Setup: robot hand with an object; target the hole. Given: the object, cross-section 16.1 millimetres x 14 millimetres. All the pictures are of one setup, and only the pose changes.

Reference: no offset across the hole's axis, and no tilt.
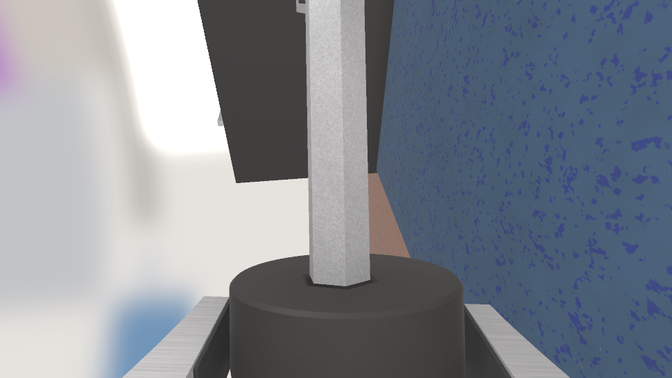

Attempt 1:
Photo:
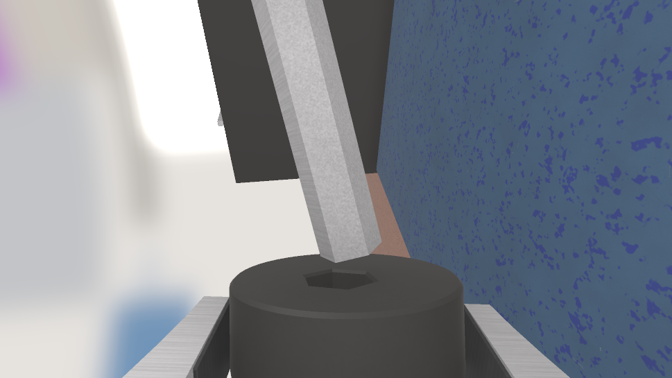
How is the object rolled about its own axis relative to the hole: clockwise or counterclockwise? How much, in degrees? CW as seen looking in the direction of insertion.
counterclockwise, 17.7°

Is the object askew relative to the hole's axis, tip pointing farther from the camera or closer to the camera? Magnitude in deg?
farther, 9.4°

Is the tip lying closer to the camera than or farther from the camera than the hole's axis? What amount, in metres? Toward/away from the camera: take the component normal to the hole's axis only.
farther, 0.001 m

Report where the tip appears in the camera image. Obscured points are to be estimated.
(350, 249)

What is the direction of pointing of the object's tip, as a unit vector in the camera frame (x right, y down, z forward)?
[0.25, 0.96, 0.12]

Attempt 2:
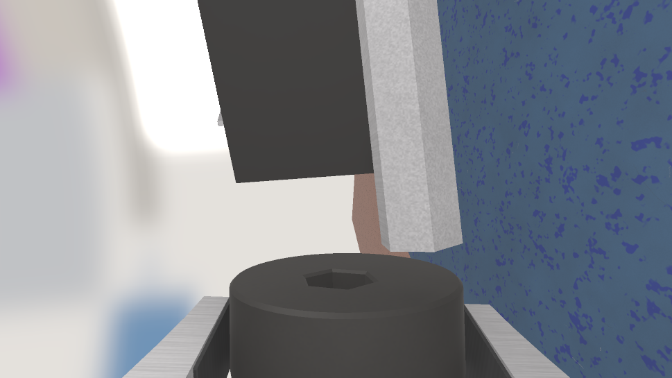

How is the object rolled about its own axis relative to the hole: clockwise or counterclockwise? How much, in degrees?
clockwise, 6.8°

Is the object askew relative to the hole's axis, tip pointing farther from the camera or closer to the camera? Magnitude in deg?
farther, 2.2°

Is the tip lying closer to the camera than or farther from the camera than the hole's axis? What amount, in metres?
closer, 0.016 m

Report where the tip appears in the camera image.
(420, 243)

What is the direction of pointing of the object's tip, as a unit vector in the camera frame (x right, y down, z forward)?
[0.11, 0.99, 0.00]

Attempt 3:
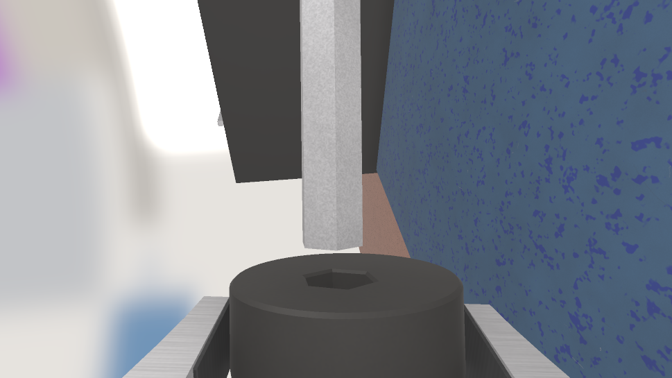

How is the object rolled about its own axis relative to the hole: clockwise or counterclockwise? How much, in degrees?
clockwise, 1.8°

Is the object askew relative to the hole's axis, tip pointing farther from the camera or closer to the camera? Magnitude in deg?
farther, 1.9°

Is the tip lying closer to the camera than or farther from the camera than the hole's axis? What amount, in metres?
closer, 0.002 m

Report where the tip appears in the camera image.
(331, 243)

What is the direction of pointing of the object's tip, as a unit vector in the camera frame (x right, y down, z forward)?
[0.01, 1.00, 0.01]

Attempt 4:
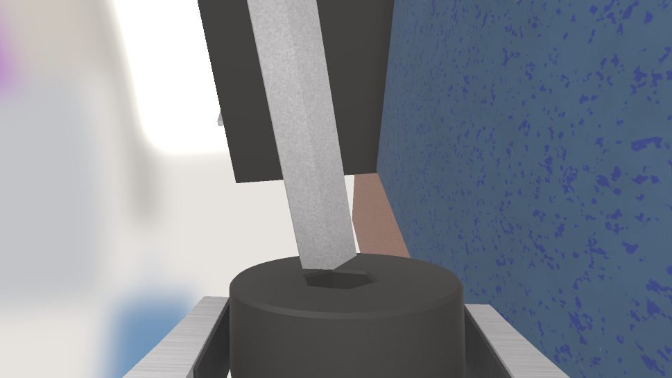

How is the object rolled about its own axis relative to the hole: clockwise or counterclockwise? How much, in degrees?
counterclockwise, 0.6°

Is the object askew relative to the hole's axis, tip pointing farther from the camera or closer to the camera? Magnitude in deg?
farther, 15.9°

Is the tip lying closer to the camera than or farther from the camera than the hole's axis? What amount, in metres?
farther, 0.002 m

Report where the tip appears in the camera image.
(326, 255)

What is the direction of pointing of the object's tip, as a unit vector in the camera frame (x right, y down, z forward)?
[0.17, 0.96, 0.24]
